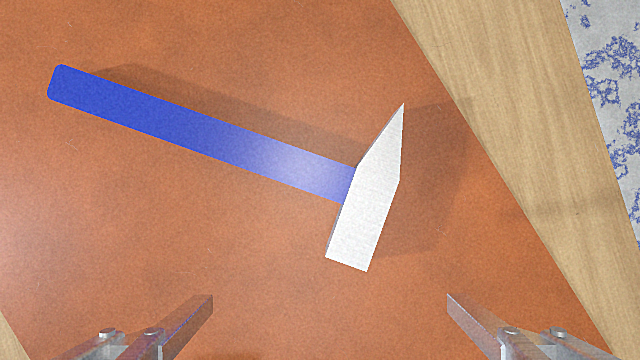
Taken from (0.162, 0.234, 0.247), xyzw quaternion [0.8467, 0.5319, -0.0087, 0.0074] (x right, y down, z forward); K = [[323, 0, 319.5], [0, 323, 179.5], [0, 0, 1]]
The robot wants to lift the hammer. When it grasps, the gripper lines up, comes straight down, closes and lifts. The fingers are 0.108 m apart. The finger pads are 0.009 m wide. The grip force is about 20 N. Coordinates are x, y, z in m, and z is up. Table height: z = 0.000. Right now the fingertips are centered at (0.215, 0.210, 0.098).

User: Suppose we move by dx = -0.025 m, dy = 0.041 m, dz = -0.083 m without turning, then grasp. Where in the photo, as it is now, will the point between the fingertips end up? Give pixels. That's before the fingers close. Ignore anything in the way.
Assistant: (364, 203)

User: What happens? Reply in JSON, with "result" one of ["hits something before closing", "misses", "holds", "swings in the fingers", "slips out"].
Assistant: {"result": "holds"}

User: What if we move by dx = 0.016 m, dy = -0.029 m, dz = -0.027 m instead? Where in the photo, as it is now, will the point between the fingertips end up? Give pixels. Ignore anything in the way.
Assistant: (294, 334)

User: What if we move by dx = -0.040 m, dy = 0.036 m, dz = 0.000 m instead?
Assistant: (362, 190)

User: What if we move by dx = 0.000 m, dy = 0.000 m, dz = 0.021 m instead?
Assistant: (329, 324)

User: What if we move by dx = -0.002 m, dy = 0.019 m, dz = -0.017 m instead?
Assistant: (361, 271)

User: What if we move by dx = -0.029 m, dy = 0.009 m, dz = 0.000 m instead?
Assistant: (320, 239)

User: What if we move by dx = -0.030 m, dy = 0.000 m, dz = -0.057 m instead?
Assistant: (308, 227)

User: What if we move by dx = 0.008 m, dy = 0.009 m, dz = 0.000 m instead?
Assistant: (355, 311)
